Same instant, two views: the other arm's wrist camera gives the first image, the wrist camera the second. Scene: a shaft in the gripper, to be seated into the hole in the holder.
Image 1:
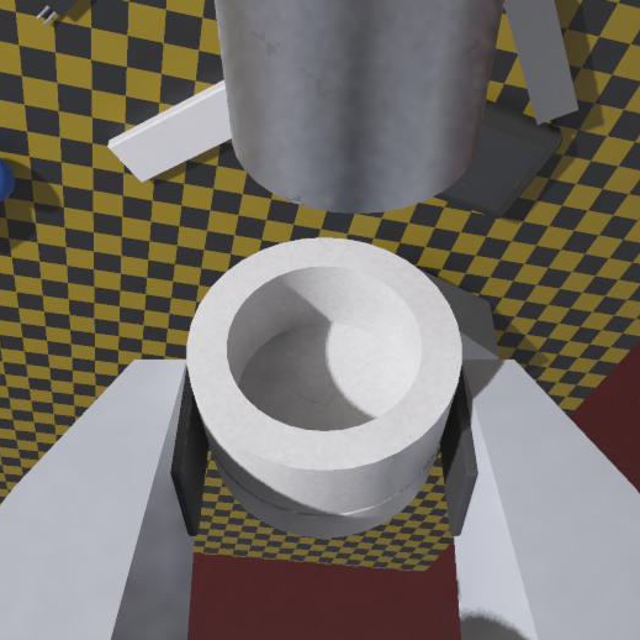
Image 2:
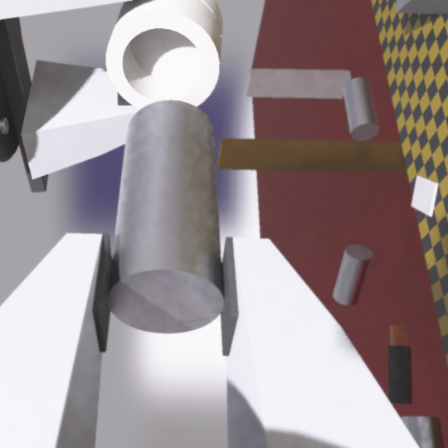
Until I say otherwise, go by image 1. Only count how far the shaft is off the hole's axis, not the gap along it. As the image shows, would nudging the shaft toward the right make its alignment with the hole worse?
Yes

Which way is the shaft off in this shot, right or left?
It's off to the right.

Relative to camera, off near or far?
Far

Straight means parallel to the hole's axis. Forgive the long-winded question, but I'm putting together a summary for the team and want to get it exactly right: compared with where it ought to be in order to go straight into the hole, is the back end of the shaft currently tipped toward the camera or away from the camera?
Away

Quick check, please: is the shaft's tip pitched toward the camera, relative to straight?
Yes
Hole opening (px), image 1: [324, 343]
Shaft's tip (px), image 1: [354, 129]
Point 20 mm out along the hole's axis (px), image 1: [324, 234]
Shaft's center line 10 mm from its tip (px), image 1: [357, 28]
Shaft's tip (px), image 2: [170, 137]
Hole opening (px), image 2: [162, 67]
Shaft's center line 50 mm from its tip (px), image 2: [165, 293]
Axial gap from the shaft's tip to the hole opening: 28.5 mm
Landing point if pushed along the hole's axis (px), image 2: [180, 77]
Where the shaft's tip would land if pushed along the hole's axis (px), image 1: [346, 306]

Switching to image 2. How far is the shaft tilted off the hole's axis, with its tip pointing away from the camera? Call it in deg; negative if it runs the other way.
1
